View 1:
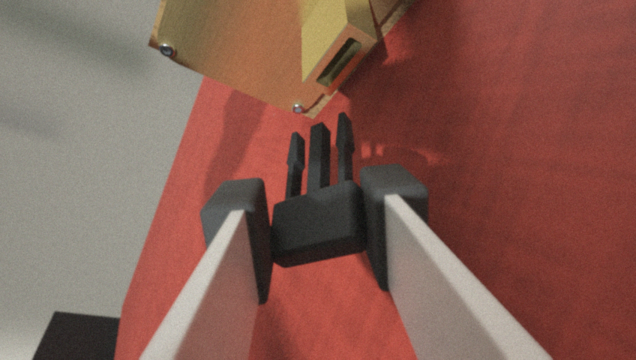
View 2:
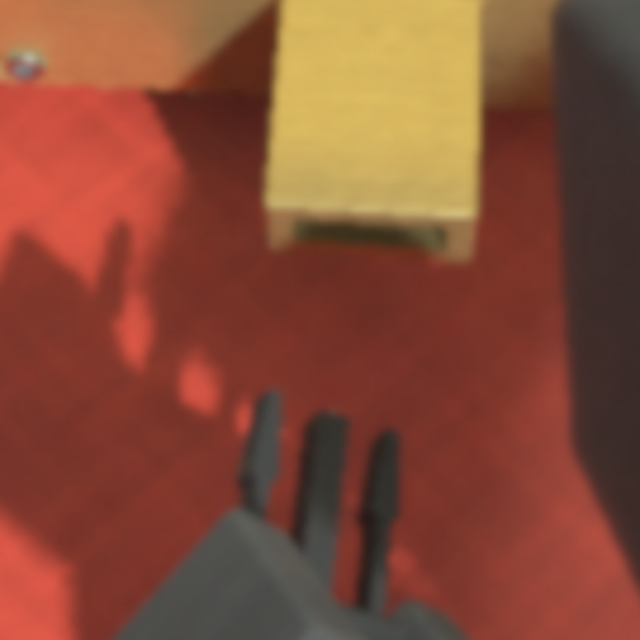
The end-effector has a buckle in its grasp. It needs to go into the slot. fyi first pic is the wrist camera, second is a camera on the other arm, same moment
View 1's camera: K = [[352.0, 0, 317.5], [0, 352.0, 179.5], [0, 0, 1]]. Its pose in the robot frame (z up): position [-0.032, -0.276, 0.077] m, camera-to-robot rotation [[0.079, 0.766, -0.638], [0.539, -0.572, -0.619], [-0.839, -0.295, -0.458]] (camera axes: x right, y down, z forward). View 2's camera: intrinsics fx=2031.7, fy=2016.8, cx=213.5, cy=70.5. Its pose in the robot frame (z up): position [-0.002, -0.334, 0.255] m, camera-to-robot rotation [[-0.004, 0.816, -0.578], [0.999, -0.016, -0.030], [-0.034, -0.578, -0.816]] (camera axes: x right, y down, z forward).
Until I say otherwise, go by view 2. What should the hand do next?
Swing the buckle's back end 3° to the right and 3° further from the camera, pivoting on its tip. Turn it 25° anticlockwise, as seen from its back end. Move the buckle 3.9 mm to the right and 5.6 mm further from the camera. Then push it straight in.

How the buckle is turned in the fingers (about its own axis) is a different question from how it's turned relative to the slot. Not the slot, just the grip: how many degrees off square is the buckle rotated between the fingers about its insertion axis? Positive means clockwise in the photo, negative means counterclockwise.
-29°

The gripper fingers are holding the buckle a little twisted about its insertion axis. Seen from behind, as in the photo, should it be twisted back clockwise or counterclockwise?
Clockwise

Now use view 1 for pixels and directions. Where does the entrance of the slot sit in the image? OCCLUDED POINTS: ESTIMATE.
(338, 63)

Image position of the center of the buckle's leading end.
(320, 127)

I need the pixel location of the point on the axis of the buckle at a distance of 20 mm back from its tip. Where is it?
(318, 185)

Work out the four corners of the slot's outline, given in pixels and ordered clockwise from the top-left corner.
(349, 36), (363, 44), (327, 87), (314, 81)

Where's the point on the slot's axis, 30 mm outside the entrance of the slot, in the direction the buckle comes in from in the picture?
(345, 129)

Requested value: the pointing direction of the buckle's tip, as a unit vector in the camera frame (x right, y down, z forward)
[0.04, -0.82, 0.58]

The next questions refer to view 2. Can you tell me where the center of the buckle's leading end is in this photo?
(326, 418)

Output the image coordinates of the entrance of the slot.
(369, 234)

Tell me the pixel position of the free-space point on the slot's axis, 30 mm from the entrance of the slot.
(358, 447)

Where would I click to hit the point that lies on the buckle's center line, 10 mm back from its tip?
(318, 494)

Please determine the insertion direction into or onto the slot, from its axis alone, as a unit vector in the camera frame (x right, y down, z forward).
[0.09, -0.81, 0.57]

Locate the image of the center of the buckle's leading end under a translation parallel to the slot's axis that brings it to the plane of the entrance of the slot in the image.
(339, 209)

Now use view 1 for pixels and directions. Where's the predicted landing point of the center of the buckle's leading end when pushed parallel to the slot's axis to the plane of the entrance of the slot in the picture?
(317, 64)

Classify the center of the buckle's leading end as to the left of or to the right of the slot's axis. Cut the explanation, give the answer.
left

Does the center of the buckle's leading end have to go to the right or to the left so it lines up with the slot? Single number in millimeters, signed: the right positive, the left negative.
+6.8
